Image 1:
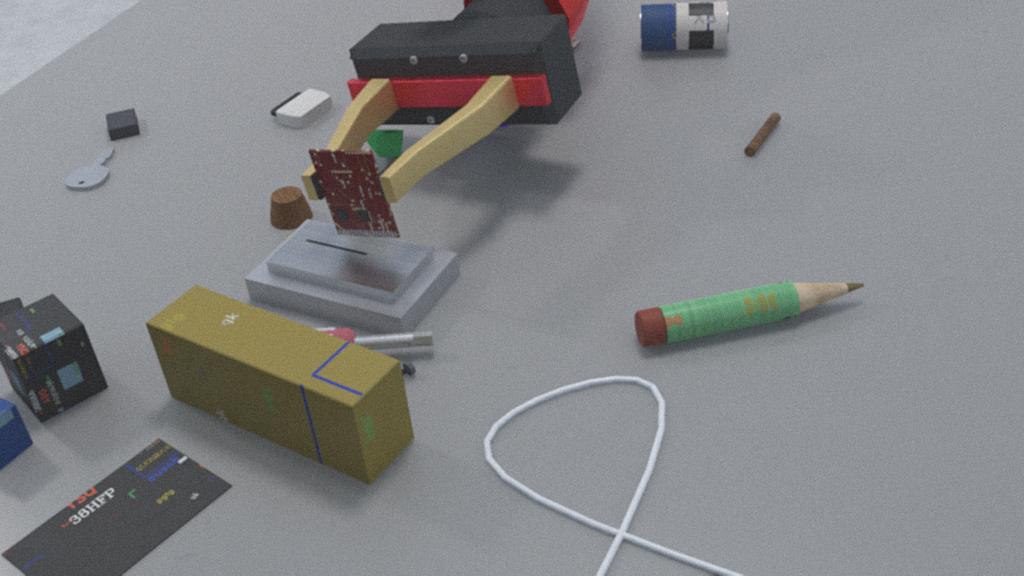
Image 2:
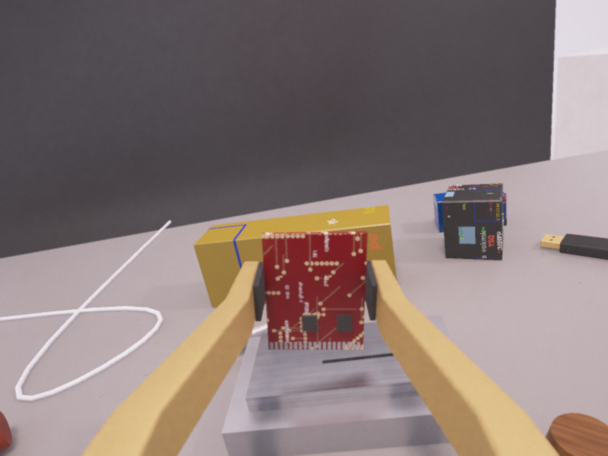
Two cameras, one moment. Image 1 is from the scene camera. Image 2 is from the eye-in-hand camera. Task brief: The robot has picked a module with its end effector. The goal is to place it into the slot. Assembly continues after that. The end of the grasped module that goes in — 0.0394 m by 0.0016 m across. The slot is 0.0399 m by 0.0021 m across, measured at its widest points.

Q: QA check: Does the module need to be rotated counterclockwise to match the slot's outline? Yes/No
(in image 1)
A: No

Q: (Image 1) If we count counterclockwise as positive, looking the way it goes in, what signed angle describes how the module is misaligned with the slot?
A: 2°

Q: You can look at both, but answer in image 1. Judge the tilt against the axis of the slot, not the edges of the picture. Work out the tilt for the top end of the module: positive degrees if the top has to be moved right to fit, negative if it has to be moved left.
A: +7°

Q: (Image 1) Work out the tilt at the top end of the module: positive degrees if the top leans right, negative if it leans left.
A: -7°

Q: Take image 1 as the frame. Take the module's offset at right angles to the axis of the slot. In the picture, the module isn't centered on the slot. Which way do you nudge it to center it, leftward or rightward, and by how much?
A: Leftward, 18.5 mm

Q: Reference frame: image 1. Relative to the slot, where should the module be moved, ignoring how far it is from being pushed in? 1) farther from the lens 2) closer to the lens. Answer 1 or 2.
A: 1

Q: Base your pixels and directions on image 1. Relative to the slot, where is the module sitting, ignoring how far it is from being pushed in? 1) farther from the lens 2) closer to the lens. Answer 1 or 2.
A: 2

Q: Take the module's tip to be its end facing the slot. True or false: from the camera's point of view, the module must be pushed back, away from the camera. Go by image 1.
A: True

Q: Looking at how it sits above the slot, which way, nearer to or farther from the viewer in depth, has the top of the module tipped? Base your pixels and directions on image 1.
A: Away from the viewer
